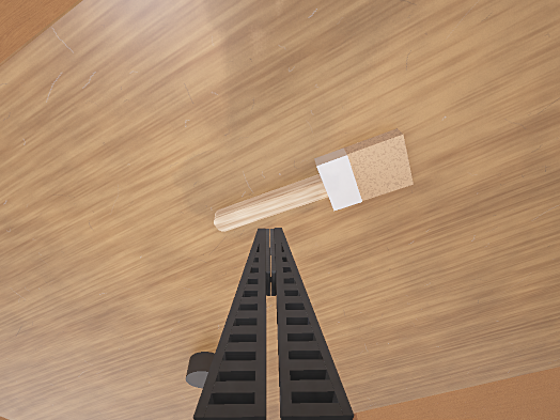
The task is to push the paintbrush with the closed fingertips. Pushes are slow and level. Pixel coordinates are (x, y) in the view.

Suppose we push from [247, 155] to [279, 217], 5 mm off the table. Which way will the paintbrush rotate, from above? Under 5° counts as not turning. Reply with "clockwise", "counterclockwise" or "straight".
counterclockwise

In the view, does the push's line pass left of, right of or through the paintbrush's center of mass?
Left of it

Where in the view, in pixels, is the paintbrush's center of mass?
[325, 184]

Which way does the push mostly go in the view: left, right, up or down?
down
